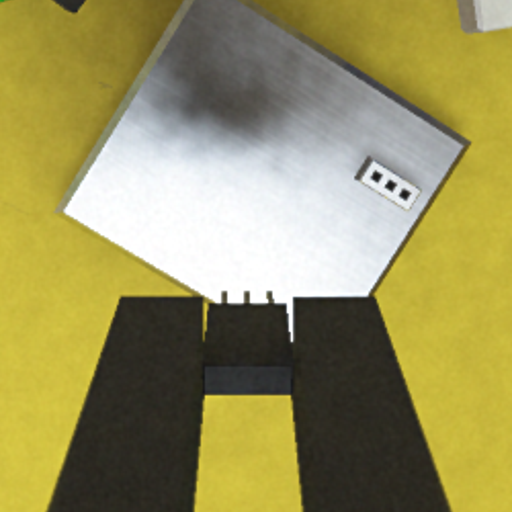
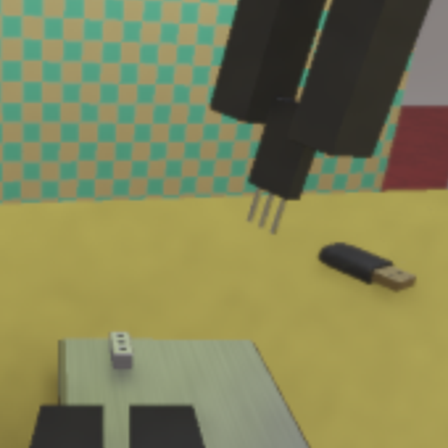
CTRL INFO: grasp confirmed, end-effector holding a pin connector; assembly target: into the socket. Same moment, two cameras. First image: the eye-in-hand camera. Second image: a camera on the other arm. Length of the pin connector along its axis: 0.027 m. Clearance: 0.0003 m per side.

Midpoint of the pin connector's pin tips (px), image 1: (247, 294)
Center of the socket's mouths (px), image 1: (390, 185)
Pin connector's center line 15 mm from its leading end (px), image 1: (247, 336)
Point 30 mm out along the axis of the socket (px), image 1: (432, 210)
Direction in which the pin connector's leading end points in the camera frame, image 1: [0.00, -0.25, 0.97]
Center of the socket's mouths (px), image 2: (121, 342)
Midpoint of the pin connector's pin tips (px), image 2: (260, 227)
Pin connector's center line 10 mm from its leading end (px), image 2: (274, 184)
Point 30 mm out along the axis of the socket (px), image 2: (129, 239)
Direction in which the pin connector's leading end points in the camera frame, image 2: [-0.22, 0.89, 0.41]
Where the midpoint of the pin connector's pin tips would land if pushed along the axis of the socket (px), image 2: (234, 387)
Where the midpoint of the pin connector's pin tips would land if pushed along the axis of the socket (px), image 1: (231, 239)
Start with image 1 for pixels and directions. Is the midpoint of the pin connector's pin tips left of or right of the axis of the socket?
Left
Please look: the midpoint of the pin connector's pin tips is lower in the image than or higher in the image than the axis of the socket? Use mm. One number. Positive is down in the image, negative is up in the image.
10.6
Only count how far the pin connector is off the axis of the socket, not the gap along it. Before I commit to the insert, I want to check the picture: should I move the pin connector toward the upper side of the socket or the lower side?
Move it toward the upper side in the picture.
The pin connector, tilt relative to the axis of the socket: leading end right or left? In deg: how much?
4° right
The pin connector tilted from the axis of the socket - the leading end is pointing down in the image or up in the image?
Up
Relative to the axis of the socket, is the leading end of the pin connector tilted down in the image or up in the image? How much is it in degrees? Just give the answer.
8° up
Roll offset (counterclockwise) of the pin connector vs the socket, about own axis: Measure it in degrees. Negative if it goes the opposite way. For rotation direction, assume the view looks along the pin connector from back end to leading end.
32
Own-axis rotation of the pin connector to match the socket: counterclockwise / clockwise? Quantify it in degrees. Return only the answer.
32° clockwise
